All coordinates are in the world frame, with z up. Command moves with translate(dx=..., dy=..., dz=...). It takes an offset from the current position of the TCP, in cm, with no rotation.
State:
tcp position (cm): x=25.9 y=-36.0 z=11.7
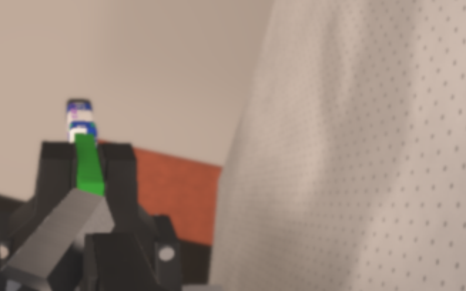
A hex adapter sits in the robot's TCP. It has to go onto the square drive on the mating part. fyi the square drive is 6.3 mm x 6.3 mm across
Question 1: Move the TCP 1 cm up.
translate(dx=0.0, dy=0.0, dz=1.0)
